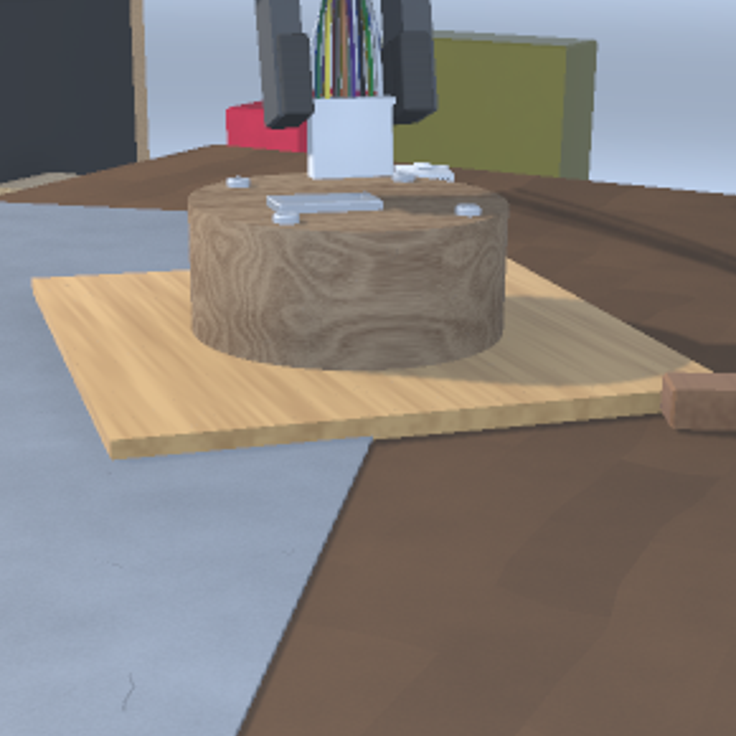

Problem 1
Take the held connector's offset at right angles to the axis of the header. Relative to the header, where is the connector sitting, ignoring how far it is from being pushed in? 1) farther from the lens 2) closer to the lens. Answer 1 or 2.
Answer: 1
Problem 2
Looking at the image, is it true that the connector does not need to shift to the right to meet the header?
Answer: Yes
